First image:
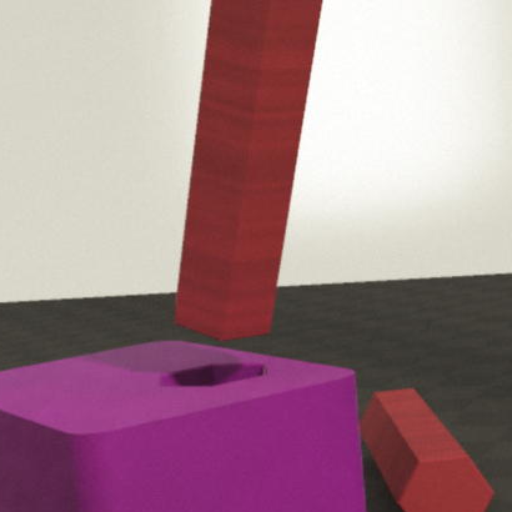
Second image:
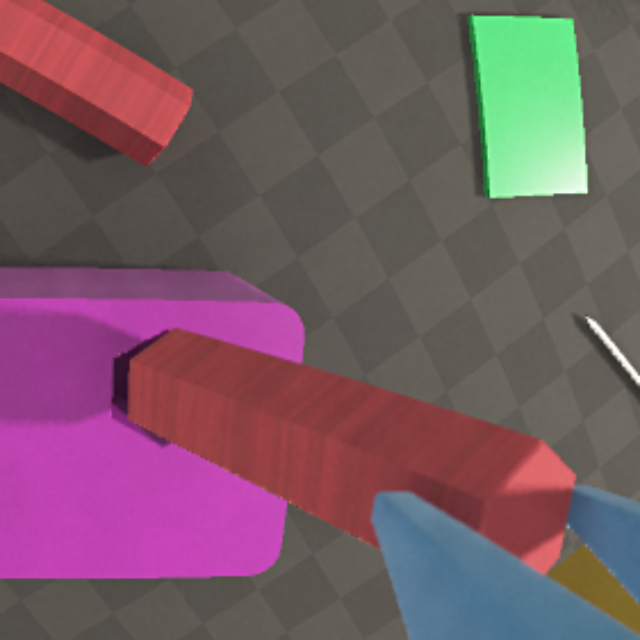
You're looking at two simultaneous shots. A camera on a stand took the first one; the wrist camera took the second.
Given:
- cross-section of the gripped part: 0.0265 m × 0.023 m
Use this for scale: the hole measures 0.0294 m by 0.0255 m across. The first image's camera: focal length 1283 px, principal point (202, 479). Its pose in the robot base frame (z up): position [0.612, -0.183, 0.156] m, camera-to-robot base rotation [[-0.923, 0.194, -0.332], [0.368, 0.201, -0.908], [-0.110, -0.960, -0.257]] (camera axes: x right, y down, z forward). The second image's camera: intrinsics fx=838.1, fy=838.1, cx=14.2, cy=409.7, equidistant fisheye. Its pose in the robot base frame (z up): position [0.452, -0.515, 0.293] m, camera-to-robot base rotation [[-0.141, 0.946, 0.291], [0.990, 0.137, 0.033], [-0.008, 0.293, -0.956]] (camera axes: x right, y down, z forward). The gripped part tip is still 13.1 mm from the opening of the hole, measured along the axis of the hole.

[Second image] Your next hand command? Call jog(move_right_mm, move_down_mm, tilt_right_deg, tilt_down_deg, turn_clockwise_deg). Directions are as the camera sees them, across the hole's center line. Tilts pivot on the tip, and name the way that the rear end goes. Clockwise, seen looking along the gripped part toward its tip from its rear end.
jog(0.8, 4.7, -22, 2, 0)
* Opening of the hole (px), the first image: (212, 374)
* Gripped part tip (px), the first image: (221, 317)
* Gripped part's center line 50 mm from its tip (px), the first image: (249, 115)
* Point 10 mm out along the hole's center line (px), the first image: (208, 334)
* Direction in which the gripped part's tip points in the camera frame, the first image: [-0.12, 0.84, 0.54]
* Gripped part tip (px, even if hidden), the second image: (172, 385)
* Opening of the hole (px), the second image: (164, 389)
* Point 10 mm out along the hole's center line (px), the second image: (171, 401)
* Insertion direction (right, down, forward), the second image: [0.01, -0.29, 0.96]
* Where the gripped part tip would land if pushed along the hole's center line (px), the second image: (162, 370)
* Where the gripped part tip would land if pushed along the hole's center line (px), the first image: (227, 370)
